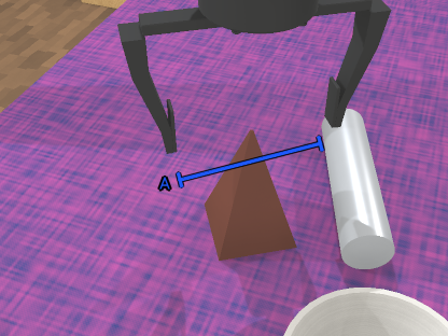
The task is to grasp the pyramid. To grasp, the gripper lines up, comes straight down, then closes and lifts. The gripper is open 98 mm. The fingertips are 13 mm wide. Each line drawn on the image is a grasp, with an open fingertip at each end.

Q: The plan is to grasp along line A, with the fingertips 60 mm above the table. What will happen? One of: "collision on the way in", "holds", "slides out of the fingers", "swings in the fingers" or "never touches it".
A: holds
